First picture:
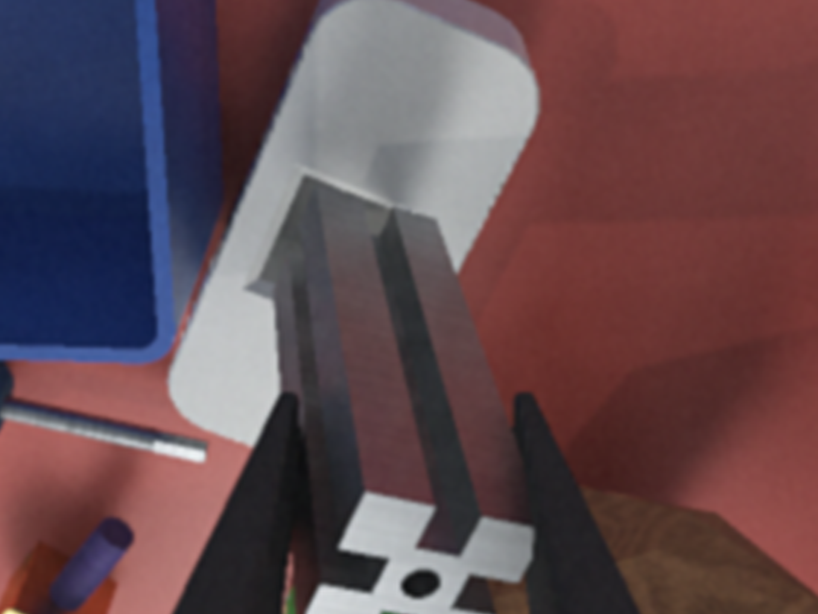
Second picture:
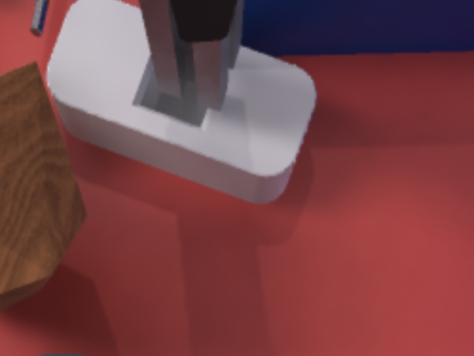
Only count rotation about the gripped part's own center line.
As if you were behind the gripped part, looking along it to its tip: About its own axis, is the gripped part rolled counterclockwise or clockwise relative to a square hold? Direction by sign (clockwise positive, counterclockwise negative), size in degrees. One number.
22
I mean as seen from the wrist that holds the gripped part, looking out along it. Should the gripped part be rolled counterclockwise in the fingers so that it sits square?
yes
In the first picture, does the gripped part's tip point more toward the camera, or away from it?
away
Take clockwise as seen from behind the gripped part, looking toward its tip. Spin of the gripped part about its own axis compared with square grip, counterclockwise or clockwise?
clockwise
